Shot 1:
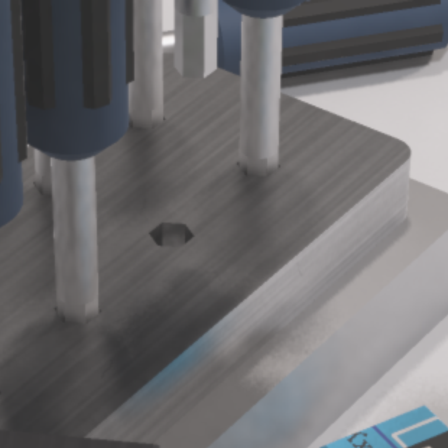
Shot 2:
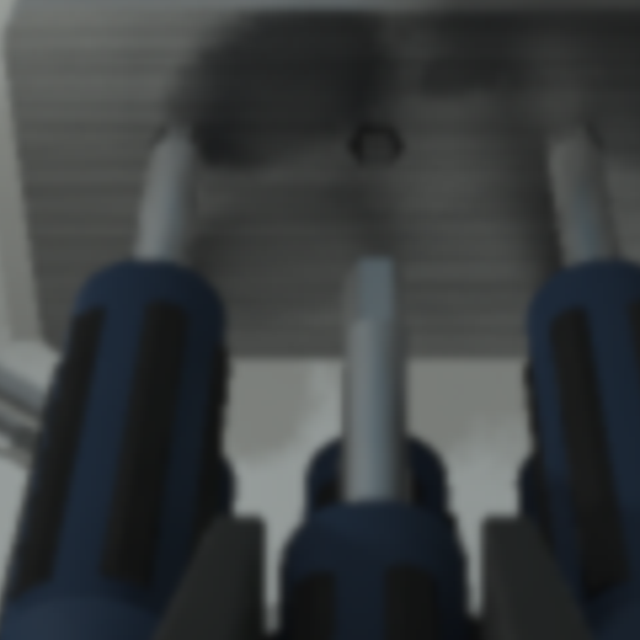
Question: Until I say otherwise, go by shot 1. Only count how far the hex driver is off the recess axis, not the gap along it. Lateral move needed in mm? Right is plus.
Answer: -3.3 mm
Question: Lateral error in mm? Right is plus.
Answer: 3.3 mm
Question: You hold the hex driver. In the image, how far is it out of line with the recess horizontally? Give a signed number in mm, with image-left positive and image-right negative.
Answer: -3.3 mm
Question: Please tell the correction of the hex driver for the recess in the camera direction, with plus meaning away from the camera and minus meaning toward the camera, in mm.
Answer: +2.2 mm
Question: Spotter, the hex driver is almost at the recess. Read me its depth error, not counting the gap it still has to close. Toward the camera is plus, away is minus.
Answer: +2.2 mm
